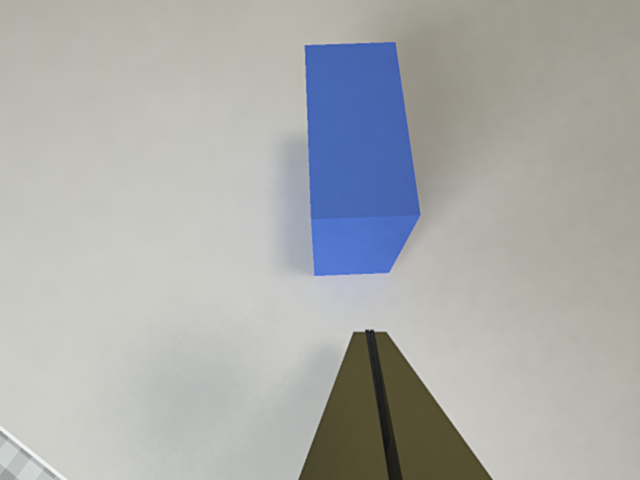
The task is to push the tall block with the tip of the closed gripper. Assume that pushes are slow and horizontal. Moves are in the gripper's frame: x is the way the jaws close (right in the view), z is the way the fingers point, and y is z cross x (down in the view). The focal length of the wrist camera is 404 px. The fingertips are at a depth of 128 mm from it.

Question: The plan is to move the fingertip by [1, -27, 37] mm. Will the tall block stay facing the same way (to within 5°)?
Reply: Yes

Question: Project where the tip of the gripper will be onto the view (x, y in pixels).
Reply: [364, 214]

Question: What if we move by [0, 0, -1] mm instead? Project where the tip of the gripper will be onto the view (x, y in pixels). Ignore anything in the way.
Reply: [368, 348]

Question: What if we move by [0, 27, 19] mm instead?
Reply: [359, 357]

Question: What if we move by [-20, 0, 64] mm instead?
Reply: [309, 236]

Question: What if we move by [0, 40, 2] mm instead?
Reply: [360, 416]

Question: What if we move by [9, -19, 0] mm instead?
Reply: [401, 299]

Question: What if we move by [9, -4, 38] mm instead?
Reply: [382, 264]
